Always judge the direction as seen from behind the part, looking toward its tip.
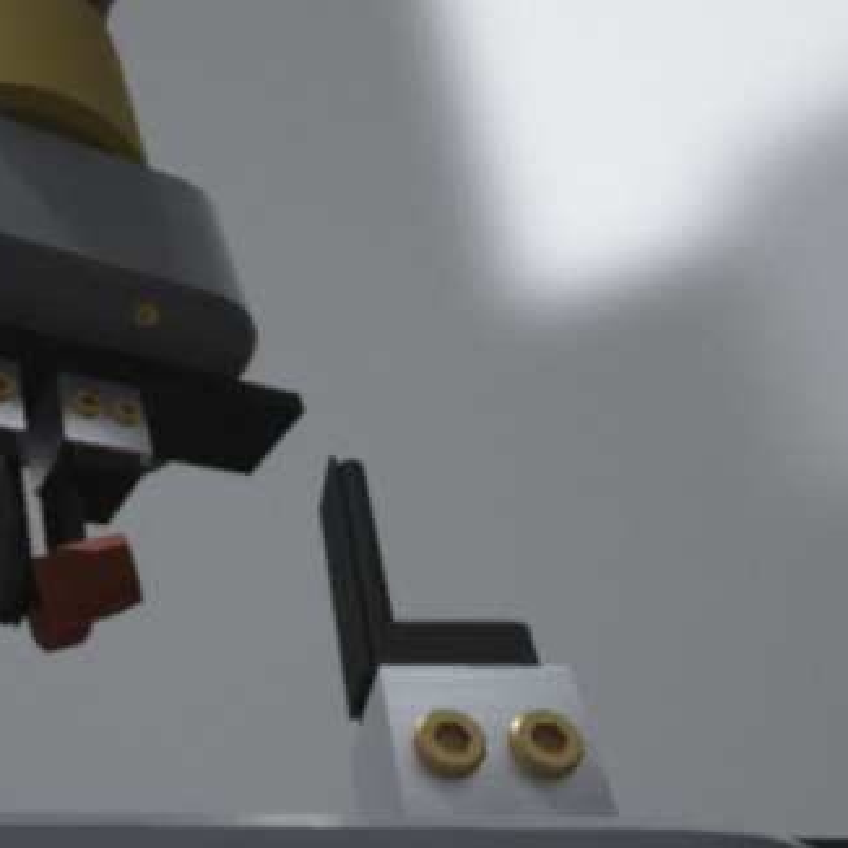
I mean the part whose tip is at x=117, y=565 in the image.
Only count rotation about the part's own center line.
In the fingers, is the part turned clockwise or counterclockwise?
clockwise
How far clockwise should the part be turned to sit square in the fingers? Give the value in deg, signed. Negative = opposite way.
-17
